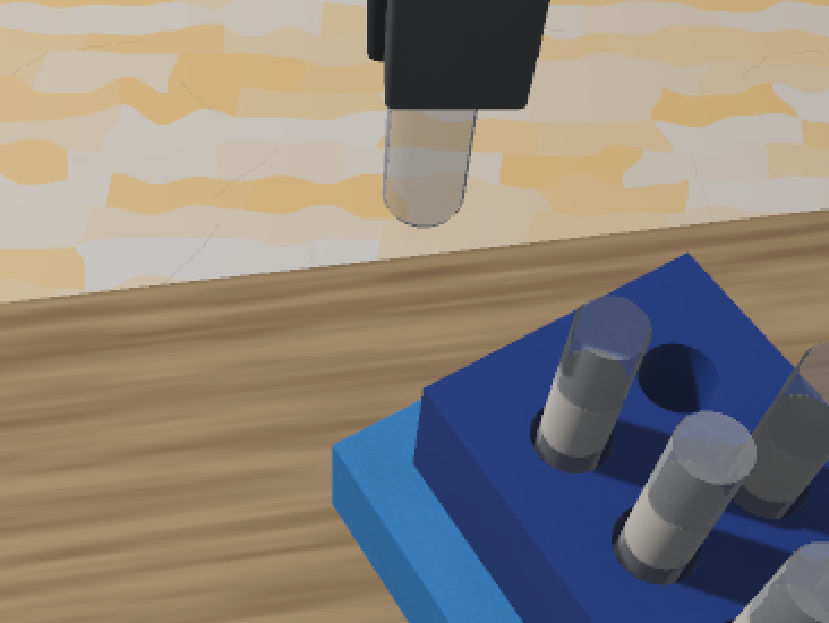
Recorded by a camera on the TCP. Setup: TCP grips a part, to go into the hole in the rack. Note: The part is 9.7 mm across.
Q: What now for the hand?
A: Shift the part 38.7 mm to the right and 13.9 mm further from the camera. Then slide it straight in.
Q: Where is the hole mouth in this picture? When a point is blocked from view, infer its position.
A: (678, 377)
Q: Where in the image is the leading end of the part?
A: (422, 198)
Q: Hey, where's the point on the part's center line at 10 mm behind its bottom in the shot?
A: (428, 139)
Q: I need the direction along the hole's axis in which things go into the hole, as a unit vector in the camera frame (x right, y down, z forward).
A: [0.00, 0.50, 0.86]
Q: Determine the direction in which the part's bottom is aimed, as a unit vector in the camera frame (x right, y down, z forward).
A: [0.00, 0.51, 0.86]
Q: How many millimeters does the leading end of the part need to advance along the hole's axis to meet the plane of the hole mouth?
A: 41.4 mm
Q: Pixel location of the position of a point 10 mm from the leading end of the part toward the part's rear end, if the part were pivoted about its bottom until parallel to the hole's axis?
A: (428, 140)
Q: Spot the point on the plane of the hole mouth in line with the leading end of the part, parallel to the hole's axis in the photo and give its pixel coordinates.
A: (403, 380)
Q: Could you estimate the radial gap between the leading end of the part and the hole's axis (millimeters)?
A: 41.1
